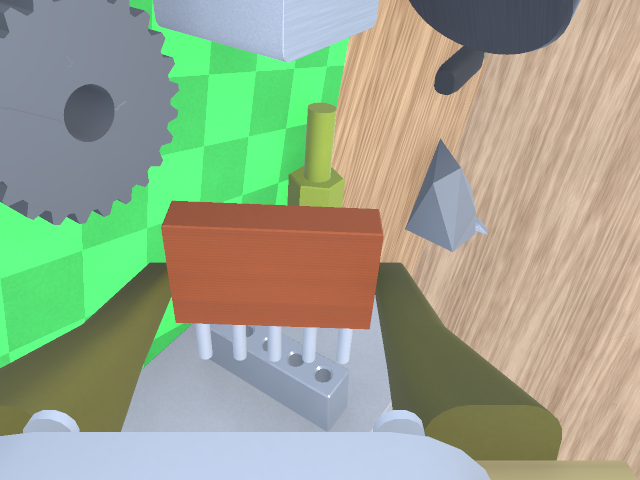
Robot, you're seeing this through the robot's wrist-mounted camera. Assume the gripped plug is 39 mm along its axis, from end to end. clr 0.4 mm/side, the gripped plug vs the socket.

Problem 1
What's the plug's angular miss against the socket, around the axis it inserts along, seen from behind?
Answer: 34 degrees counterclockwise
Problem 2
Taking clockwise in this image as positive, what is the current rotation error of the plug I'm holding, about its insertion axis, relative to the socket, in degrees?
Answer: -34°
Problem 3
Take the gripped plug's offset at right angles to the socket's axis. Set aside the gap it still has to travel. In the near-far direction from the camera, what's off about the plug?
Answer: It's too near the camera.
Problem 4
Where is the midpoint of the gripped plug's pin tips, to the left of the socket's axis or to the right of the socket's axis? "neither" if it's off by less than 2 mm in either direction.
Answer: neither
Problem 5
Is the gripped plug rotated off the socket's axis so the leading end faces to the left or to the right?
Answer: Left
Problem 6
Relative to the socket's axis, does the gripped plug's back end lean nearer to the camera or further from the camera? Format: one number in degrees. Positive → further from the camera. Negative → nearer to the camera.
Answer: 4
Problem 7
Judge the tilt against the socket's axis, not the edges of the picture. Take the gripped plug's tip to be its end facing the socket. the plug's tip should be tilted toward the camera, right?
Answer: no
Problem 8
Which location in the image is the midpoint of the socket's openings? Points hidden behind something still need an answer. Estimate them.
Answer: (270, 344)
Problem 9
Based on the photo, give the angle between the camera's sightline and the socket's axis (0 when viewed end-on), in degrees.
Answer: 39
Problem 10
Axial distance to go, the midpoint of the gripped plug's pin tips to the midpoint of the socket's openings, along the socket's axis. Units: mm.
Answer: 5 mm
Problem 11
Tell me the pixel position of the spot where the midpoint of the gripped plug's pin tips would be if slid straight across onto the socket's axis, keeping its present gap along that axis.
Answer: (268, 331)
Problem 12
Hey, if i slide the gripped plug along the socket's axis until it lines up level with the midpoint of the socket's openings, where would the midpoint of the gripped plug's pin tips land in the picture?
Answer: (275, 368)
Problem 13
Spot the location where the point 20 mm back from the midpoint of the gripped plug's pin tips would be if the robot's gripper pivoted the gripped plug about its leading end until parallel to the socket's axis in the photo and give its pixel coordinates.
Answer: (268, 298)
